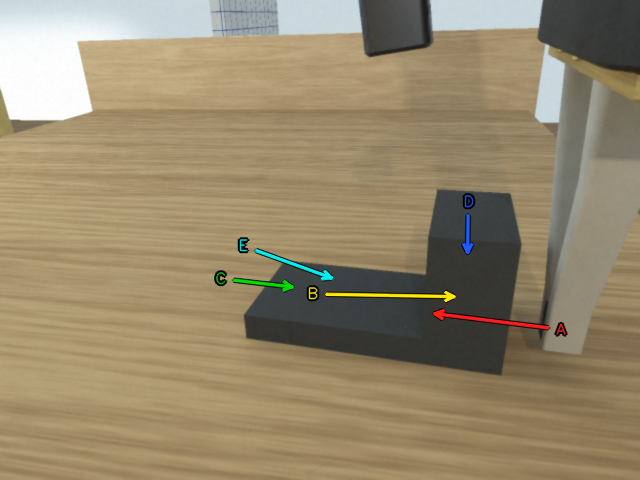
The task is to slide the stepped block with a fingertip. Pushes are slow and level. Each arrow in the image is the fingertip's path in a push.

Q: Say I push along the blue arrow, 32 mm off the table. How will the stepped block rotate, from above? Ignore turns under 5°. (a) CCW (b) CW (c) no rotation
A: b
